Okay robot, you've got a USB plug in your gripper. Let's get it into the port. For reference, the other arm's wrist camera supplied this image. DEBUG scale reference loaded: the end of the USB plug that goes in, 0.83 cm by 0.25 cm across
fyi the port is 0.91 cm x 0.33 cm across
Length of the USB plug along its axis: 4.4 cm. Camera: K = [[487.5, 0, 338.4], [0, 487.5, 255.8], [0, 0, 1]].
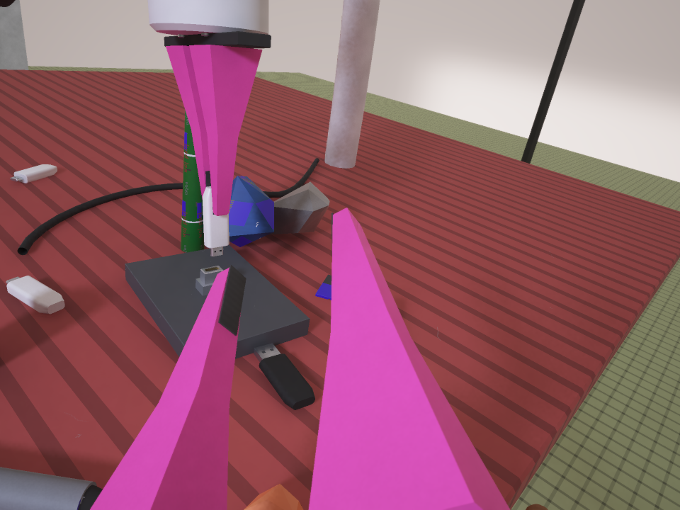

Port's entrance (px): (212, 269)
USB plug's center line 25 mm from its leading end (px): (216, 217)
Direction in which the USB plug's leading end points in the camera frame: [-0.06, 0.94, 0.34]
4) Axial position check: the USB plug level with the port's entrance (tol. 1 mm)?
No
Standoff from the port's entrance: 7.3 mm
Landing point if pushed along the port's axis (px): (216, 265)
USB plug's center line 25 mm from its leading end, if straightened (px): (218, 219)
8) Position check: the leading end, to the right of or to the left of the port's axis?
Right
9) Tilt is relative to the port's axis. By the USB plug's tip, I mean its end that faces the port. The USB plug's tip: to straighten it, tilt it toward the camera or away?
Away, by 8°.
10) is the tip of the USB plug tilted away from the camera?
no
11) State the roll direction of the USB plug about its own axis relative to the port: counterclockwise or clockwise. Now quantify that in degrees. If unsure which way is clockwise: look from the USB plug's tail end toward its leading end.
Unclear from this view: probably between 28 degrees clockwise and 8 degrees counterclockwise. I'd look again from closer, or from another side.
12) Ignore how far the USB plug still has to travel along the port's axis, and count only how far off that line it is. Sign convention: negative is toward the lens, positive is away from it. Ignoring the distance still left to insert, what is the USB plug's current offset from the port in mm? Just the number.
5.2
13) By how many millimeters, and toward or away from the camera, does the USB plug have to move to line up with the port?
5.2 mm toward the camera.
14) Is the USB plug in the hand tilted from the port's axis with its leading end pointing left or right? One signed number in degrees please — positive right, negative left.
4
